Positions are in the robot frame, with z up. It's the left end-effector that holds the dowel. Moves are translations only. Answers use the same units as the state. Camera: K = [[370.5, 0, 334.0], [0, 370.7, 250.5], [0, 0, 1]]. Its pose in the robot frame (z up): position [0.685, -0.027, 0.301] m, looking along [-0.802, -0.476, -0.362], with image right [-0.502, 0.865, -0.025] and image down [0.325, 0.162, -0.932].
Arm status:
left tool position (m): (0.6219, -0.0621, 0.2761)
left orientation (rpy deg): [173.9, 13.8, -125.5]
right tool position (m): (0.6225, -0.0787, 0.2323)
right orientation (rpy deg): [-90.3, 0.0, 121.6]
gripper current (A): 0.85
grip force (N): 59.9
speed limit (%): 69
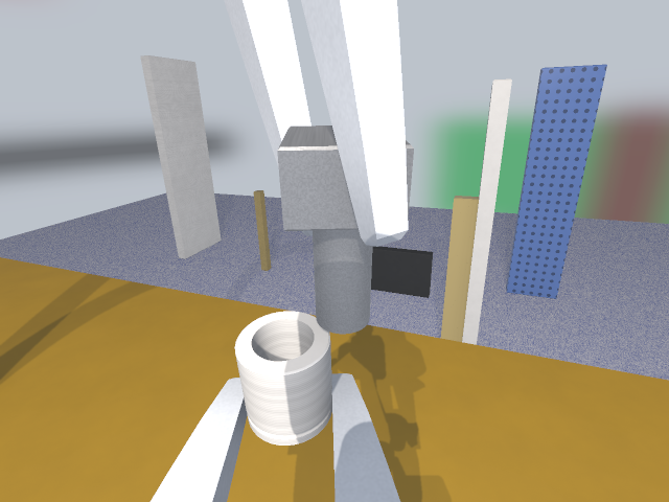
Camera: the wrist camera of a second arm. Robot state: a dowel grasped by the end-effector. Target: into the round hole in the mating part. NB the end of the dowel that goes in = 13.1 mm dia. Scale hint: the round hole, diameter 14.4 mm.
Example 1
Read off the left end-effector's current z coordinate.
0.2761 m
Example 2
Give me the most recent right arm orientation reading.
[-90.3, 0.0, 121.6]
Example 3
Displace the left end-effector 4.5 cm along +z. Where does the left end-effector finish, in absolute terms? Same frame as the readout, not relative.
(0.6219, -0.0621, 0.3211)
